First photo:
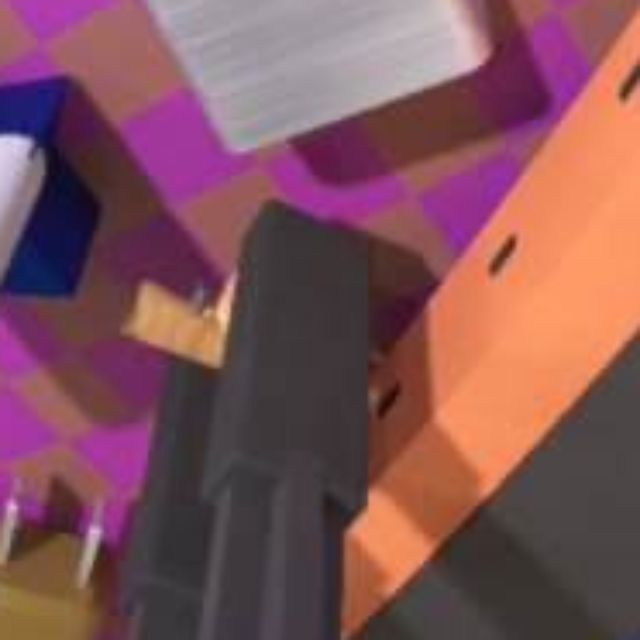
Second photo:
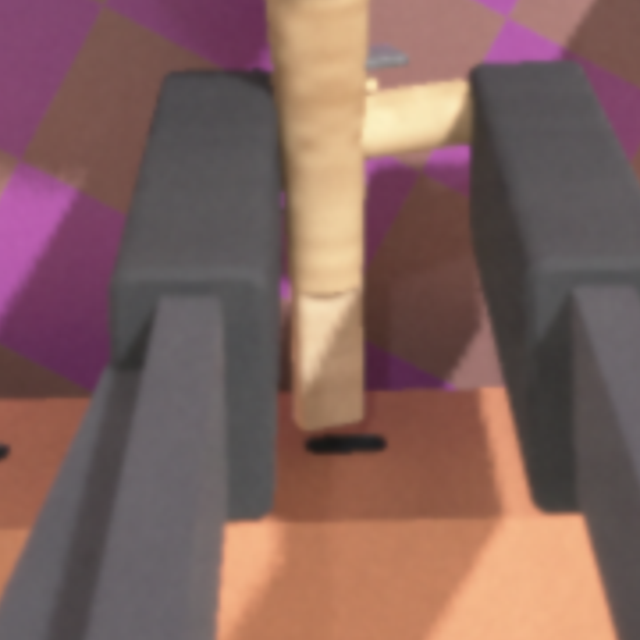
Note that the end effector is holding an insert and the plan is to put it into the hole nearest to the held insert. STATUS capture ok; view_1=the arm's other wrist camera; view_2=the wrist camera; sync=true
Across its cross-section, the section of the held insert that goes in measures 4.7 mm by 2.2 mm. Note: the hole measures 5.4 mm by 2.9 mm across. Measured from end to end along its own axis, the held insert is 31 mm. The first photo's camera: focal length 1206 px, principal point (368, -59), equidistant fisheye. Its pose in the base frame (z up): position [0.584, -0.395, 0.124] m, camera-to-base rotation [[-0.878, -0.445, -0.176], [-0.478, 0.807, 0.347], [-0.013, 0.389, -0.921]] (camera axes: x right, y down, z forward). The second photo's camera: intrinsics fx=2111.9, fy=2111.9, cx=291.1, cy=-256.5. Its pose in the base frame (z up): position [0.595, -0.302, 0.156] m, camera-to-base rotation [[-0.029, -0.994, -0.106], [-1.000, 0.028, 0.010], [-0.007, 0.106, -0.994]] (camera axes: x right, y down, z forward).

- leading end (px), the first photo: (370, 403)
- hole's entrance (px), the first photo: (389, 400)
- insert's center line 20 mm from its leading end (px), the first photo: (220, 343)
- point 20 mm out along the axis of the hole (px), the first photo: (240, 341)
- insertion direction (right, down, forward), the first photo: [0.88, 0.45, 0.18]
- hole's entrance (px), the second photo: (345, 444)
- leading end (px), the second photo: (329, 419)
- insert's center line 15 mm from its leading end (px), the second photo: (323, 206)
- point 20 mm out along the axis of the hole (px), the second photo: (337, 161)
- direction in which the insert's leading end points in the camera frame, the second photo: [0.03, 0.99, 0.11]
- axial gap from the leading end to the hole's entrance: 2.1 mm
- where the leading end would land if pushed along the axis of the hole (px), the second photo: (330, 448)
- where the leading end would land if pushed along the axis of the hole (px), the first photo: (385, 409)
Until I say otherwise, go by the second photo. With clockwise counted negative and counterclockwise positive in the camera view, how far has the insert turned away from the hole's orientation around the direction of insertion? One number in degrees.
+21.0°
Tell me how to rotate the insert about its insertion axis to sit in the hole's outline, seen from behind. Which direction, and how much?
Clockwise, 21.0 degrees
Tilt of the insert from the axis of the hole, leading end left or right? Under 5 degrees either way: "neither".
neither
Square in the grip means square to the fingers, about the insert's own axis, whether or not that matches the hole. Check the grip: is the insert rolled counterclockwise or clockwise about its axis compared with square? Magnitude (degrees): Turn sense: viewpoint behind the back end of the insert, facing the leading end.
21.0 degrees counterclockwise
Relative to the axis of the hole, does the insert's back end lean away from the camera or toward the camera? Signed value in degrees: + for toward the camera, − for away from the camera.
0.0
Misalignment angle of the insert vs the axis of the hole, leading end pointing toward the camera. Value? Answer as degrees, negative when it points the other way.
0.0
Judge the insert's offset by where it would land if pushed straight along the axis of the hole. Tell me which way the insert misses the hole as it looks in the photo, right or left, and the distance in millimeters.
Left, 1.1 millimeters
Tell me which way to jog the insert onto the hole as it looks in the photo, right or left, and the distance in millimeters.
Right, 1.1 millimeters
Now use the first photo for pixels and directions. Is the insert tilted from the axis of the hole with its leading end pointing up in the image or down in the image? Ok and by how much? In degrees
0.0 degrees
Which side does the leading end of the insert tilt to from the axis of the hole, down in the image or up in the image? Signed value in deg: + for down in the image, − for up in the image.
0.0
